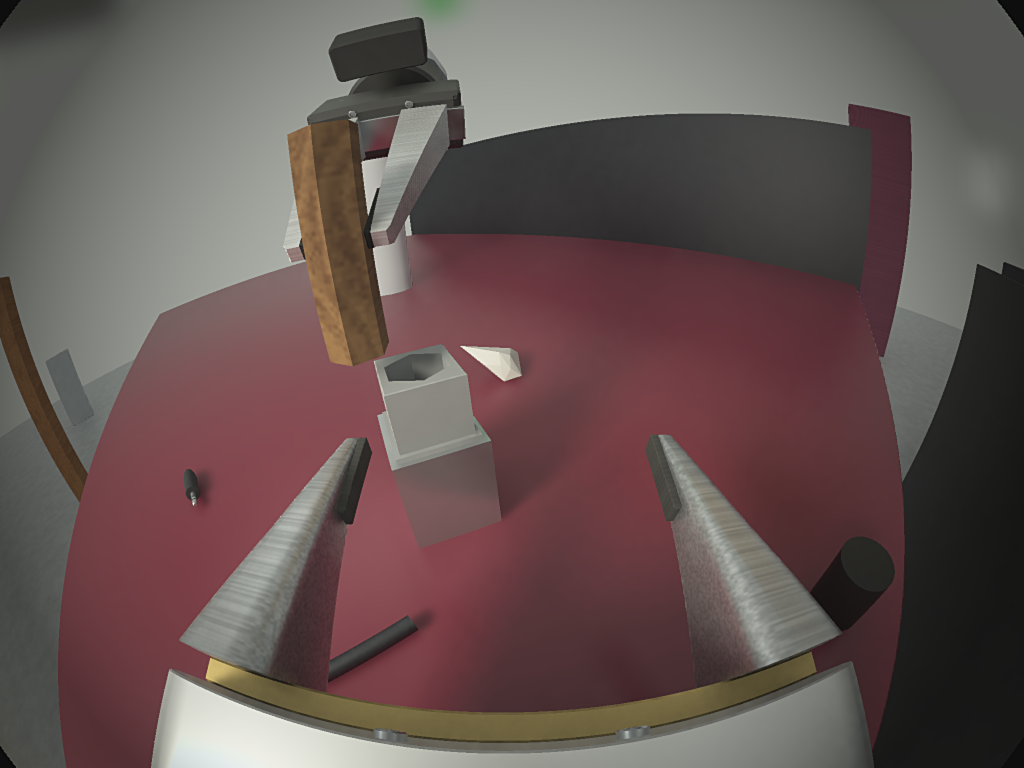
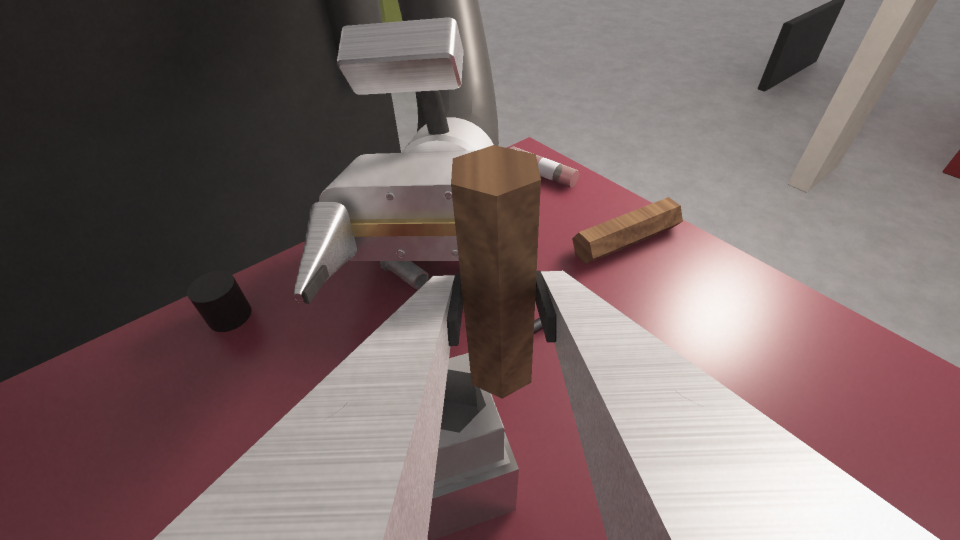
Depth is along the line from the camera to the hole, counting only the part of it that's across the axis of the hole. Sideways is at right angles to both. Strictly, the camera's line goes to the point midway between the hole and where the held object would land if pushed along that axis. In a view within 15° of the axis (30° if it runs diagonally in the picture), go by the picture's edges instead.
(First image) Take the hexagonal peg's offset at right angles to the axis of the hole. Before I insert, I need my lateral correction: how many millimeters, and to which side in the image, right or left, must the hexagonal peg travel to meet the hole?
19.8 mm, right
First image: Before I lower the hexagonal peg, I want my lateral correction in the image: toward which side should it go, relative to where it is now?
The right.
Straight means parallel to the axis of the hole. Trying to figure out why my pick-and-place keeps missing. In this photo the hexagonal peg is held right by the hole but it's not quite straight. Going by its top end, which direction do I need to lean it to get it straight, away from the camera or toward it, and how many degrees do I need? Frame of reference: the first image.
Away from the camera, 3°
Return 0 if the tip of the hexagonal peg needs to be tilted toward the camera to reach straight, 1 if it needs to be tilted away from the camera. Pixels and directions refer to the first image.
0
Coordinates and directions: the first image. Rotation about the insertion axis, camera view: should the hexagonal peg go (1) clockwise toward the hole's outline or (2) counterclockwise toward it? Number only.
2
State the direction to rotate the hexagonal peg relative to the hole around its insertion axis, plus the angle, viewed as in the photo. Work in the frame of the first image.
counterclockwise, 17°
